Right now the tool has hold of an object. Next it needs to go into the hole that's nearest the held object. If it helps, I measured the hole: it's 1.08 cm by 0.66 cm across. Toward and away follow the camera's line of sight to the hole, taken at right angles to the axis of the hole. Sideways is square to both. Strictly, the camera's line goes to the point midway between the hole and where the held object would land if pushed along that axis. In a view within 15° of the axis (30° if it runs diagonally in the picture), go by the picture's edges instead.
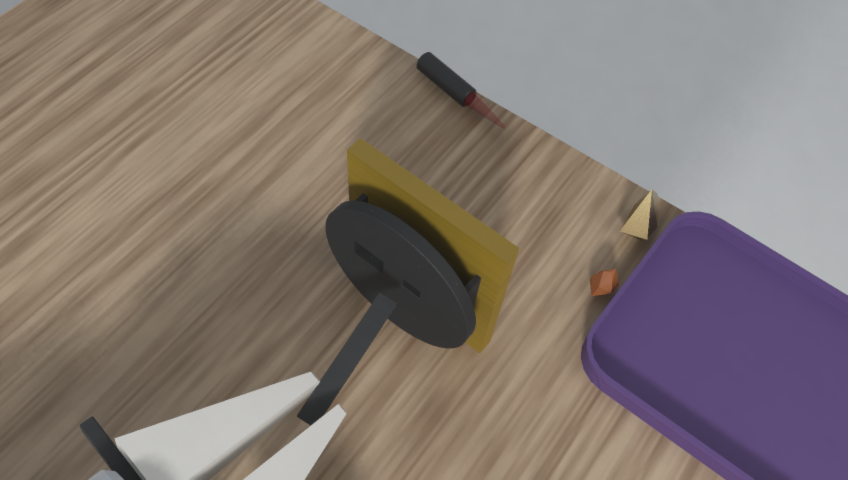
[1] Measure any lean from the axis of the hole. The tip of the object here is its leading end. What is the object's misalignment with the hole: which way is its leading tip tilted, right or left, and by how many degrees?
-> Left, 10 degrees
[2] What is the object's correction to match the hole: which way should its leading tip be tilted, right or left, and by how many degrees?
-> Right, 10 degrees
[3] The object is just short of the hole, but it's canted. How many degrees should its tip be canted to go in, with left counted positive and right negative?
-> -10°
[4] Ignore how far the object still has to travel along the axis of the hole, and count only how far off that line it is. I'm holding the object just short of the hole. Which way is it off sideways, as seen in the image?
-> Left.
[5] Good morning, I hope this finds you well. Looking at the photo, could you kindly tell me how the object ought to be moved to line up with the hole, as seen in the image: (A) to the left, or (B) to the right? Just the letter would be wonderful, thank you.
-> B
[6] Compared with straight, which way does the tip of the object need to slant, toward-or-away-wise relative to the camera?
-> Away from the camera
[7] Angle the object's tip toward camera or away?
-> away
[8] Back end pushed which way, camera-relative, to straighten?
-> Toward the camera.
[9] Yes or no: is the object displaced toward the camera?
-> Yes
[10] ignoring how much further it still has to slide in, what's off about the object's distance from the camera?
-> it's too close
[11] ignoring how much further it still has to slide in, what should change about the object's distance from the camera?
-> make it farther
